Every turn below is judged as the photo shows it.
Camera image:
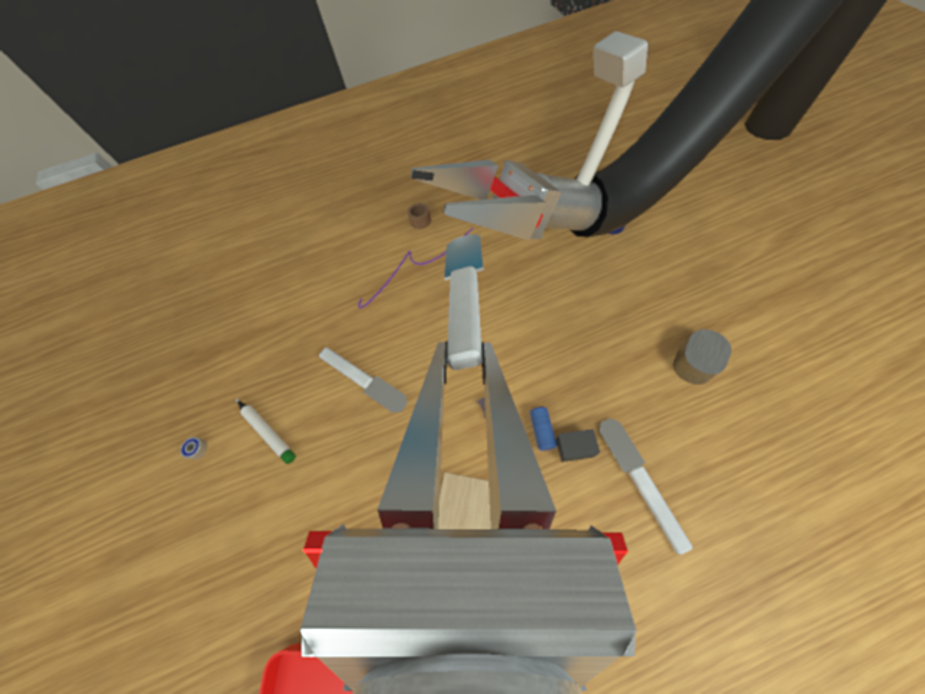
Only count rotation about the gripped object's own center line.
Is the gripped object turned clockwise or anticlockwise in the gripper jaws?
anticlockwise
